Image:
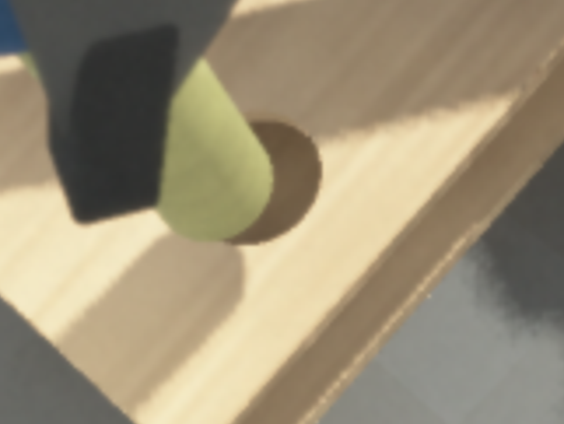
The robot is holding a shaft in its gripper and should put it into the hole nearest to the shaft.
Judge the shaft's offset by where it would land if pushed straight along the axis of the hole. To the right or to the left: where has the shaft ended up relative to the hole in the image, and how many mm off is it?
To the left, 1.1 mm

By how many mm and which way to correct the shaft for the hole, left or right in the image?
1.1 mm right

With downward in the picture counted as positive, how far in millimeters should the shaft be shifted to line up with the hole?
-6.2 mm
